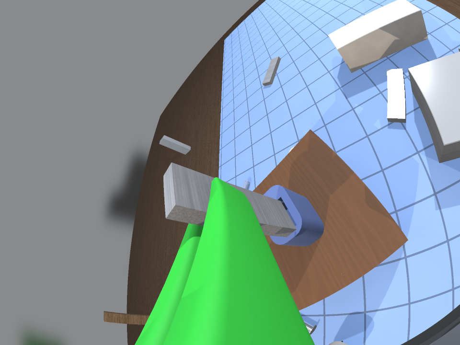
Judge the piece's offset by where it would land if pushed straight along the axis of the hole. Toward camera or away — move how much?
2.6 mm away from the camera.

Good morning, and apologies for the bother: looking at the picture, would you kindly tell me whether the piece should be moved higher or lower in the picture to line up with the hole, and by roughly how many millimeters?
Higher, by 2.2 mm
